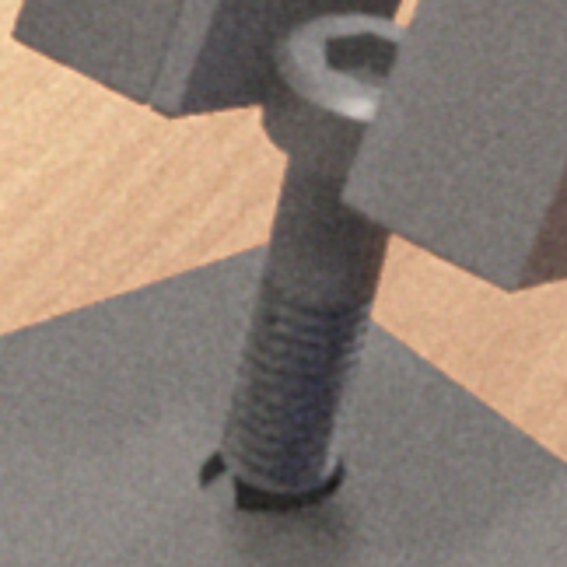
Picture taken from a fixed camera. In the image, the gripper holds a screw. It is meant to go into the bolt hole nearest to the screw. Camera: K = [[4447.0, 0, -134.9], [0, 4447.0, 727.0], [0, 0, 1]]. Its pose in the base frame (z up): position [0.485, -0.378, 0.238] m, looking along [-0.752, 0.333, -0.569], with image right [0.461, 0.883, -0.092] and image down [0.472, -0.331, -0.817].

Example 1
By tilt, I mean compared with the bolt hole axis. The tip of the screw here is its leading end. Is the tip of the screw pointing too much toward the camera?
No
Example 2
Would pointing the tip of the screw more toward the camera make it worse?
No
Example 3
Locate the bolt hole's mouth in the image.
(272, 473)
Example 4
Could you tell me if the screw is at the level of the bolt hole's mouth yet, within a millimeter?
Yes
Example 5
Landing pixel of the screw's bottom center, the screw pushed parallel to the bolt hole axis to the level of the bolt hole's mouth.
(276, 474)
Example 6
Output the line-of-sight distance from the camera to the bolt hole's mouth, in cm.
22.8 cm
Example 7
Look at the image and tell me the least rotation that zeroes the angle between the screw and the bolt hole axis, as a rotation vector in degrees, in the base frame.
[10, -10, 0]
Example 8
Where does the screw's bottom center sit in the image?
(275, 461)
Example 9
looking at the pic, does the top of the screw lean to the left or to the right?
right
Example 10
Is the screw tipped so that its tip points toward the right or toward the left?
Its tip points toward the left.
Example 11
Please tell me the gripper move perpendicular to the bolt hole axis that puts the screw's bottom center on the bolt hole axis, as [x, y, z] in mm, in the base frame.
[-0.2, -0.1, 0.0]
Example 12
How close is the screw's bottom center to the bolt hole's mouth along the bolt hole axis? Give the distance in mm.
0.8 mm
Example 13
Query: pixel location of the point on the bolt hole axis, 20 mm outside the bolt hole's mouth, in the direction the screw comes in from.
(255, 122)
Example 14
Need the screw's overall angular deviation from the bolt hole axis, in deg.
14
